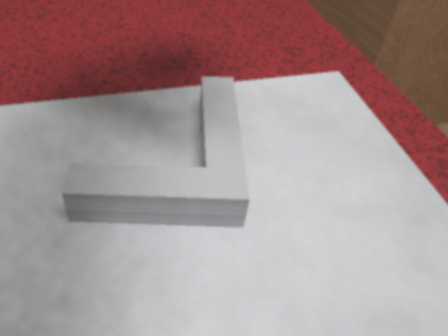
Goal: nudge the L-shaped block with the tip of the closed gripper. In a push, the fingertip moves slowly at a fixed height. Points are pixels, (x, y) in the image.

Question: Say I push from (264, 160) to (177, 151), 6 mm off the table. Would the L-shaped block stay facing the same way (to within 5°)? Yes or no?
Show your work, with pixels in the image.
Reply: In the image, it goes mostly left.
The center of mass is at (188, 163). Projected to the push's height, it's at (187, 171).
The push's line passes above the center of mass.
Pushing left, above the center of mass, turns it counterclockwise.
Answer: No
